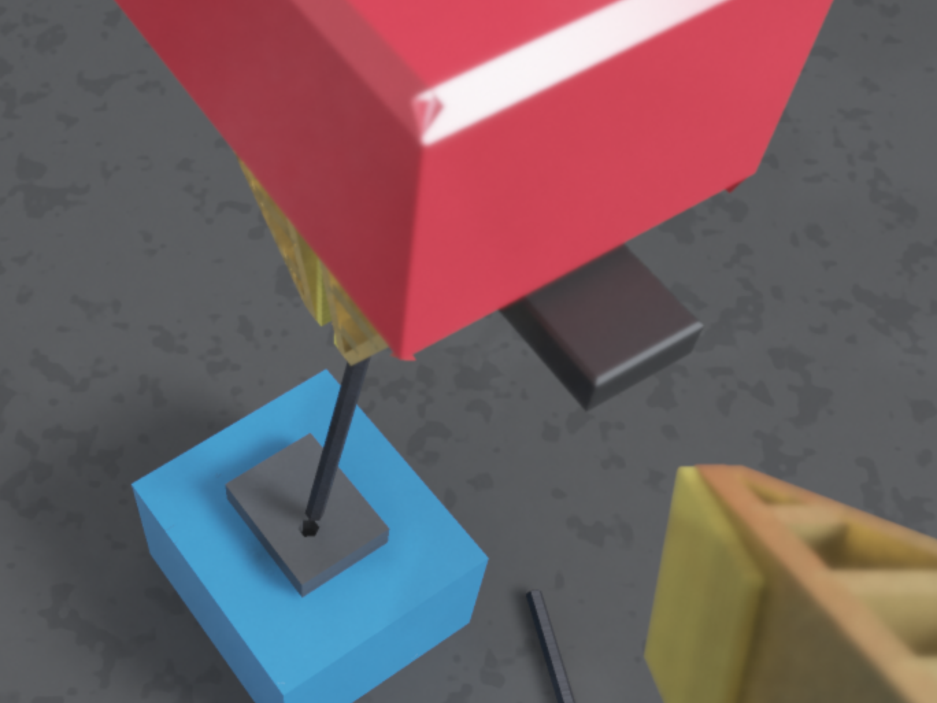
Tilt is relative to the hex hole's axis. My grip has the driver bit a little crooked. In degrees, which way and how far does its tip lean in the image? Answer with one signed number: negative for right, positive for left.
10°
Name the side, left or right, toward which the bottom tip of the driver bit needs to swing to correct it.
right
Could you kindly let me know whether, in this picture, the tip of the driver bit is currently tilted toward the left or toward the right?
The tip is tilted toward the left.
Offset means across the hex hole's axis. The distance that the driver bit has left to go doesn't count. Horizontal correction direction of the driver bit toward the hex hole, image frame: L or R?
L
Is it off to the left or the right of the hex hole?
right
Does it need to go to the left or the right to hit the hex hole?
left
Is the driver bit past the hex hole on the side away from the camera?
Yes
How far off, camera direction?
1.7 mm too far from the camera.
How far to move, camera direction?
1.7 mm toward the camera.
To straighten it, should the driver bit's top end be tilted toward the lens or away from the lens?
Toward the lens, 9 degrees.
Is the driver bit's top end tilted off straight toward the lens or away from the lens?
Away from the lens, 9 degrees.
